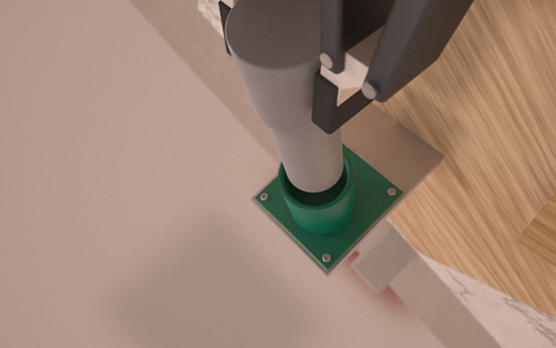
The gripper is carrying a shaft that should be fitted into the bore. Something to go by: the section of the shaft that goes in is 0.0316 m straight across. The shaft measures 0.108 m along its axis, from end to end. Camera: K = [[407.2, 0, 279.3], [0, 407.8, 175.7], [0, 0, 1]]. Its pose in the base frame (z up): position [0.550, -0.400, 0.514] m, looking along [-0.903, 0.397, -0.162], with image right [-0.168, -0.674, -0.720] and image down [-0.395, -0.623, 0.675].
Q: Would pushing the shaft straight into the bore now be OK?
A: Yes. It's lined up and straight, so guide it straight in.
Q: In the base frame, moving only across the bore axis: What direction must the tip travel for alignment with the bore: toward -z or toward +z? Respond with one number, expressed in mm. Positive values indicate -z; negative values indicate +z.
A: -1.3
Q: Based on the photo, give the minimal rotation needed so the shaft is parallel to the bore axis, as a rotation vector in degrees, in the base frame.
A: [0, 0, 0]
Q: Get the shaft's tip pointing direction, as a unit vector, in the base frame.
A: [-1.00, 0.00, 0.00]
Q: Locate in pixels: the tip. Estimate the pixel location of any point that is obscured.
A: [314, 165]
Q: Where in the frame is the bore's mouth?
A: [314, 174]
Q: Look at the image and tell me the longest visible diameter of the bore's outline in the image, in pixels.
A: 64
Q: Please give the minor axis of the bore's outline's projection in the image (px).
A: 58
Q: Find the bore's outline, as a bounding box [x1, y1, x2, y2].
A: [283, 145, 347, 204]
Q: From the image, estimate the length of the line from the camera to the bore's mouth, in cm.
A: 23.3 cm
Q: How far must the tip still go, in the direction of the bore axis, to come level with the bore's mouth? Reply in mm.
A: 9.1 mm
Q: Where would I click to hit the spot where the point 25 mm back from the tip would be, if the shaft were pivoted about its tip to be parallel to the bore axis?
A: [309, 144]
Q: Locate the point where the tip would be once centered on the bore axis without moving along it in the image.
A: [313, 167]
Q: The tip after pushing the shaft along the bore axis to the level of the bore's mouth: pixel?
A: [315, 172]
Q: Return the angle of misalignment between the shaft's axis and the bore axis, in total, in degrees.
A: 0
